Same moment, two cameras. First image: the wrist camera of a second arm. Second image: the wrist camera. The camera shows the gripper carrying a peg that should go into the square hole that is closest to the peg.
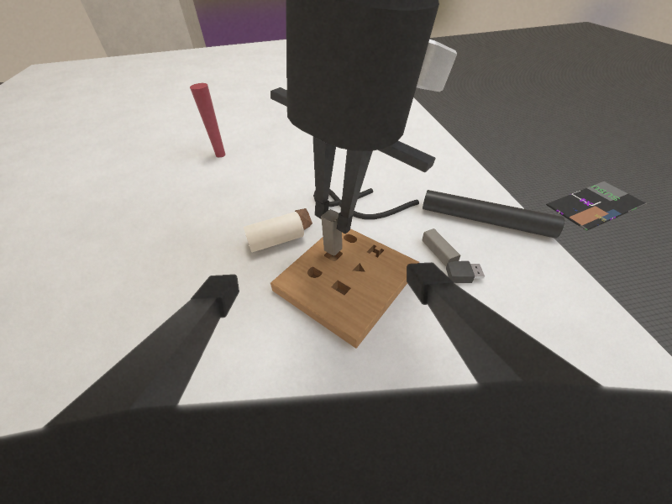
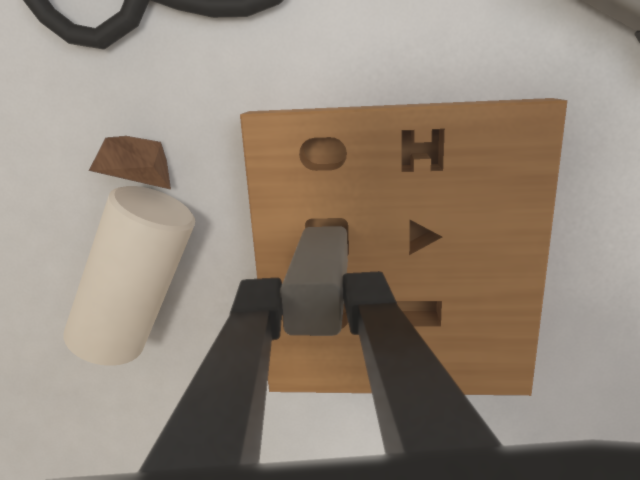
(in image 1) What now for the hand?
It's lined up and straight, so push it straight in.
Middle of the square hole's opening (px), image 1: (333, 254)
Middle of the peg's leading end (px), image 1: (333, 249)
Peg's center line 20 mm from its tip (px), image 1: (332, 232)
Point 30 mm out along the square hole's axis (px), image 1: (332, 229)
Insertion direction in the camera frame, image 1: [0.04, 0.70, 0.71]
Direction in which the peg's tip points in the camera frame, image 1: [0.04, 0.70, 0.71]
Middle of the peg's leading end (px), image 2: (325, 247)
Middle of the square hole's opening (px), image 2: (327, 238)
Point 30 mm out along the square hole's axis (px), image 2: (317, 281)
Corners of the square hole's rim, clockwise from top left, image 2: (304, 218), (348, 217), (349, 258), (306, 259)
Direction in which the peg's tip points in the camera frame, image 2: [0.08, -0.34, 0.94]
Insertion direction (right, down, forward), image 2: [0.08, -0.34, 0.94]
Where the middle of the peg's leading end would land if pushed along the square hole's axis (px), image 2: (327, 239)
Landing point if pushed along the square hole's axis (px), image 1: (333, 254)
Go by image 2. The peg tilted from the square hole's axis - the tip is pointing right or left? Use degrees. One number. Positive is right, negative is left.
0
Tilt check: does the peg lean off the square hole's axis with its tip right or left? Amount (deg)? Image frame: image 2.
0°
